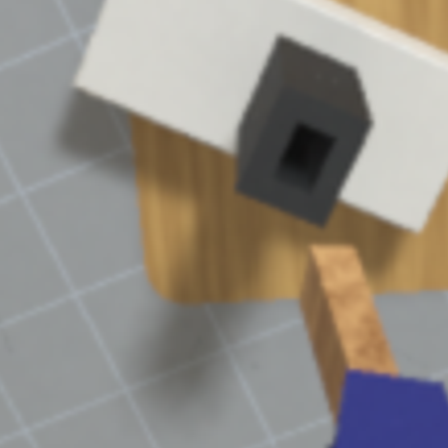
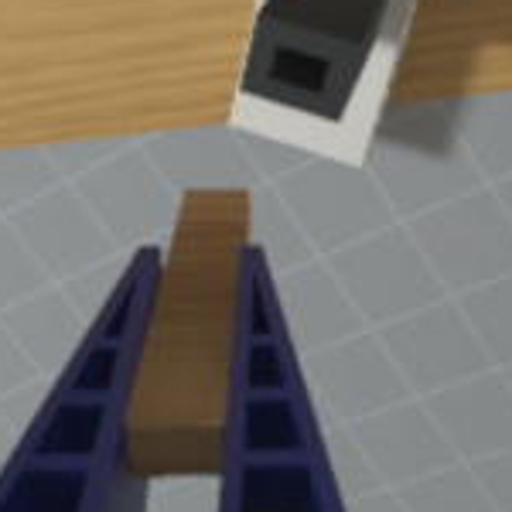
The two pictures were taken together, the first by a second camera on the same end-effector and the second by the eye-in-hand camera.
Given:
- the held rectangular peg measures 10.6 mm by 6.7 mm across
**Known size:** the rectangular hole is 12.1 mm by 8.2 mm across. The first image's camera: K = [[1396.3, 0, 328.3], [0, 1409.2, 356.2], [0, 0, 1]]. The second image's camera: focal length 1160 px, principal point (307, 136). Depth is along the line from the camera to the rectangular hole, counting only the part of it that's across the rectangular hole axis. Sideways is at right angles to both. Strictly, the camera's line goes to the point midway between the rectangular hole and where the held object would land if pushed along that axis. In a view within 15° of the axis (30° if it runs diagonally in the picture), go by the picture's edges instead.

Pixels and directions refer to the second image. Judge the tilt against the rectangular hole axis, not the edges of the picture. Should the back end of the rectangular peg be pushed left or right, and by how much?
Left, 7°

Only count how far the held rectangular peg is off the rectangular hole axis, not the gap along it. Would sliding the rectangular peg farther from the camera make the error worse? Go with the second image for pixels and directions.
No

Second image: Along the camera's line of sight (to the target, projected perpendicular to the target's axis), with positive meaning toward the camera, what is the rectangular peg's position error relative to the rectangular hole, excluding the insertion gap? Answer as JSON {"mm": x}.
{"mm": 1.3}

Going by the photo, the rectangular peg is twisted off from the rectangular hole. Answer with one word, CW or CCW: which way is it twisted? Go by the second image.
CCW

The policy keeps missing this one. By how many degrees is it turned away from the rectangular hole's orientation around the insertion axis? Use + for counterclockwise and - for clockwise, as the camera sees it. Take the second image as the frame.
16°

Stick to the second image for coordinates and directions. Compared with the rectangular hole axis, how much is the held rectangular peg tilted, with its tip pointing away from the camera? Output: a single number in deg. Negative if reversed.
16

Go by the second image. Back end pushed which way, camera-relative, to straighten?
Away from the camera.
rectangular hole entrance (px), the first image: (304, 158)
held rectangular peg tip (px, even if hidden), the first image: (325, 273)
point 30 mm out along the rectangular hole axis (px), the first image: (310, 209)
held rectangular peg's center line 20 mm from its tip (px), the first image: (352, 357)
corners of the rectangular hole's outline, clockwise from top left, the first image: (297, 120), (336, 138), (310, 194), (271, 178)
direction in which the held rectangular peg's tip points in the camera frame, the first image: [-0.19, -0.64, 0.75]
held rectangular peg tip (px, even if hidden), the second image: (218, 207)
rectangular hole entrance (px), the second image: (298, 69)
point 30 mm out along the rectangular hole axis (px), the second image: (261, 134)
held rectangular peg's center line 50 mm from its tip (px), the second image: (194, 348)
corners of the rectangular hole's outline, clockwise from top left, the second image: (275, 43), (330, 61), (321, 94), (266, 77)
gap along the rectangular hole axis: 58.7 mm
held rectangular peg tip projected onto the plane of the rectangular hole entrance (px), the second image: (300, 64)
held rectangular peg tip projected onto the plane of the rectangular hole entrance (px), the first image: (310, 161)
